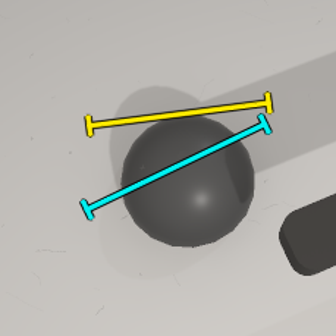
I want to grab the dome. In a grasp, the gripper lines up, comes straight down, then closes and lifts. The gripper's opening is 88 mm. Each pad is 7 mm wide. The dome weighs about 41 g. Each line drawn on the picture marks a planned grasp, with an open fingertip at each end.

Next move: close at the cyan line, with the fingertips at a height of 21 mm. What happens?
It slips out of the fingers as they lift.
